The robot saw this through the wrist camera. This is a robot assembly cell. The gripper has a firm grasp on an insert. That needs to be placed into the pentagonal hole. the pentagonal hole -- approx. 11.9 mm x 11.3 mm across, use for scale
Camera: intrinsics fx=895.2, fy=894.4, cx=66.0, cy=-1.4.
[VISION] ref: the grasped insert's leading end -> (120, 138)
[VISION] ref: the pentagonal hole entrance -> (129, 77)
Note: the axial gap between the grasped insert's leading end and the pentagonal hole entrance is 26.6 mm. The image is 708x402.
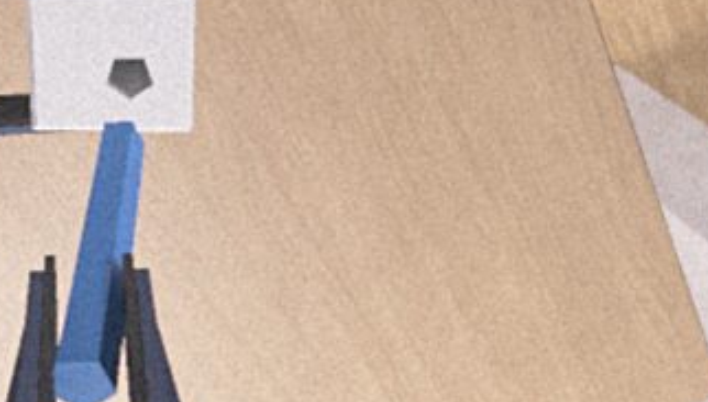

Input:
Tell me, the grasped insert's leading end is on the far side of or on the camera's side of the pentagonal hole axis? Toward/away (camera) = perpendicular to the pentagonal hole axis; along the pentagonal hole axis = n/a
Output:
Far side
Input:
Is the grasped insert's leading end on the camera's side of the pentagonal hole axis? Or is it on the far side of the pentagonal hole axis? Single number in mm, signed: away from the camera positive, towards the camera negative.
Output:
+1.6
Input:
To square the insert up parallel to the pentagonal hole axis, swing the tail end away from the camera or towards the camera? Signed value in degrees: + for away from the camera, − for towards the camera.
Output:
0
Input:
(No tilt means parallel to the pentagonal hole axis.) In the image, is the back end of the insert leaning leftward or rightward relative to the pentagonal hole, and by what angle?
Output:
Leftward, 3°
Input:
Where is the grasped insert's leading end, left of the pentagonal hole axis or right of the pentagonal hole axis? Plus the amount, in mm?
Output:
1.4 mm left
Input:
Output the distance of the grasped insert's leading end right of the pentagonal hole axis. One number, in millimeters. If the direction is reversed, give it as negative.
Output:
-1.4
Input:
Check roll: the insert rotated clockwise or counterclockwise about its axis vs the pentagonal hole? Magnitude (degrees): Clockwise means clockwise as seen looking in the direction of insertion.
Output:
7° counterclockwise
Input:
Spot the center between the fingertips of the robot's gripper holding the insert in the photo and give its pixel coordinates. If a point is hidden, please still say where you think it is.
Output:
(89, 288)
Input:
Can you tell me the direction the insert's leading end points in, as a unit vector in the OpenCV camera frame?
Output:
[0.14, -0.37, 0.92]
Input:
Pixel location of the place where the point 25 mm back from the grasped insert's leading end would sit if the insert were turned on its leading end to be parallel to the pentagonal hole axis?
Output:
(117, 205)
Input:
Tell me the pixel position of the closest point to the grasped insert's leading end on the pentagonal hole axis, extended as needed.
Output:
(127, 132)
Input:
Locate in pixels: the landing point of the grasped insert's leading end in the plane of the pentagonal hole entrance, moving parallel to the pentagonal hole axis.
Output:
(123, 83)
